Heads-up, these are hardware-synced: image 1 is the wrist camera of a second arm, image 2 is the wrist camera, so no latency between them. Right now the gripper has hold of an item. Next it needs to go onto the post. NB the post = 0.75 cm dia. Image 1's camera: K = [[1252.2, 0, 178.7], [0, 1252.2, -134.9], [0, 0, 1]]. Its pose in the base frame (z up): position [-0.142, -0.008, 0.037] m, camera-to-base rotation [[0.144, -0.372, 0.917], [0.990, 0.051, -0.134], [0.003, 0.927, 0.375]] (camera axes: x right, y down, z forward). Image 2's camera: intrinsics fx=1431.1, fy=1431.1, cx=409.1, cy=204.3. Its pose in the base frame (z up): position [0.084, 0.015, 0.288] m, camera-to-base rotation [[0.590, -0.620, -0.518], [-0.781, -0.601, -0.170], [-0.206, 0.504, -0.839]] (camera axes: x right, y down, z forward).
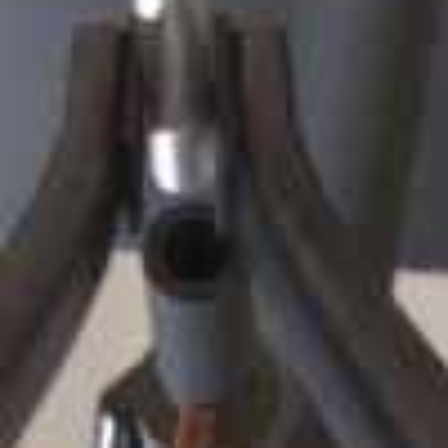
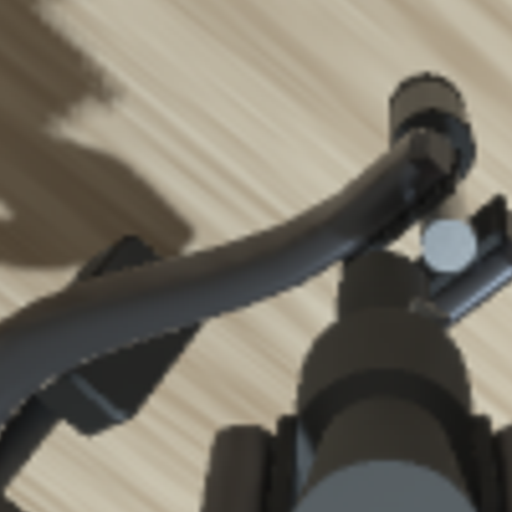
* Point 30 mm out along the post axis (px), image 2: (460, 317)
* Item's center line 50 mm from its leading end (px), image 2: (384, 443)
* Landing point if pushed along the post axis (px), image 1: (196, 248)
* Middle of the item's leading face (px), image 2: (383, 293)

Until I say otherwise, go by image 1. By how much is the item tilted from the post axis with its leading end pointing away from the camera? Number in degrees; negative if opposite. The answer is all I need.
0
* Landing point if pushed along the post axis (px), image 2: (383, 293)
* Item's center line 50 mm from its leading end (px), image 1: (212, 436)
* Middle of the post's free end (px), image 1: (185, 165)
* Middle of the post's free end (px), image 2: (448, 245)
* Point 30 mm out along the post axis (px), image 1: (196, 290)
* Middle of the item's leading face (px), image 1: (196, 249)

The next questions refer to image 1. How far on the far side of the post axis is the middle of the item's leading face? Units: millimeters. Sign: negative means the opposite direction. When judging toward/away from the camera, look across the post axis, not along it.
-11

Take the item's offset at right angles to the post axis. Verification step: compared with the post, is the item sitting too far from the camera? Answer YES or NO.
NO
